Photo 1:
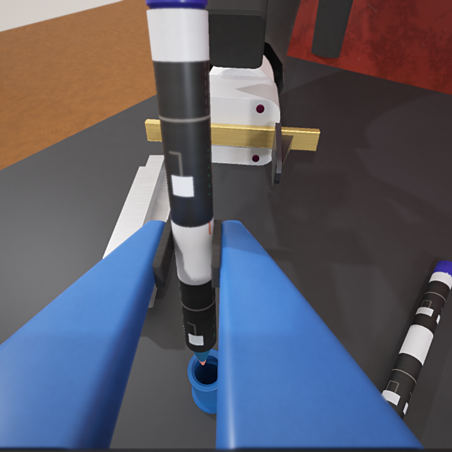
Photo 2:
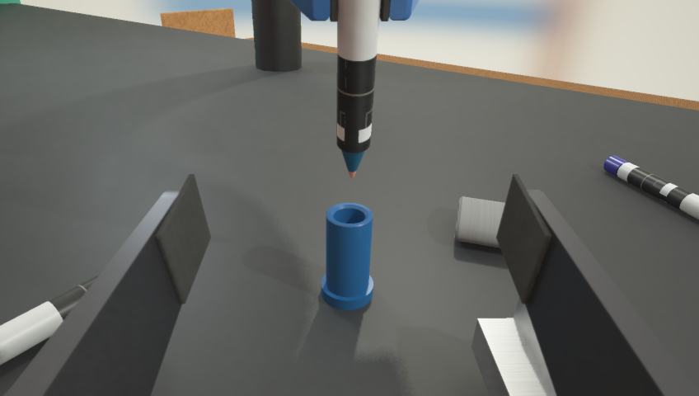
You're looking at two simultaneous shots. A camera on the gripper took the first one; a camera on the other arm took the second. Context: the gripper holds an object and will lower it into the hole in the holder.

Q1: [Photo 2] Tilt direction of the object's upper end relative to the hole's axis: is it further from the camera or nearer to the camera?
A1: Nearer
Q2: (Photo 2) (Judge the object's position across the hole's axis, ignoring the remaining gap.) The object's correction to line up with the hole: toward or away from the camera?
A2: Toward
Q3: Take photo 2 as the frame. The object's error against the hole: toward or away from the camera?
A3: Away
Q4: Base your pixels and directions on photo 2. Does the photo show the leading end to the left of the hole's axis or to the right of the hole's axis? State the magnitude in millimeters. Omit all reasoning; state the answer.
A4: 0 mm
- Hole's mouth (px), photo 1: (207, 368)
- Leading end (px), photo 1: (202, 363)
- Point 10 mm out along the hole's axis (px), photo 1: (205, 361)
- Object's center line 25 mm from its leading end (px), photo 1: (200, 323)
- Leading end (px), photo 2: (352, 177)
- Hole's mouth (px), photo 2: (349, 213)
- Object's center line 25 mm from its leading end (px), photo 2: (354, 121)
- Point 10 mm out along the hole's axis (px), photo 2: (350, 190)
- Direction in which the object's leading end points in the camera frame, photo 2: [-0.03, 0.72, 0.70]
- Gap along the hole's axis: 15 mm
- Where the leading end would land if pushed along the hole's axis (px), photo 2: (350, 210)
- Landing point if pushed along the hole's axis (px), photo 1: (205, 374)
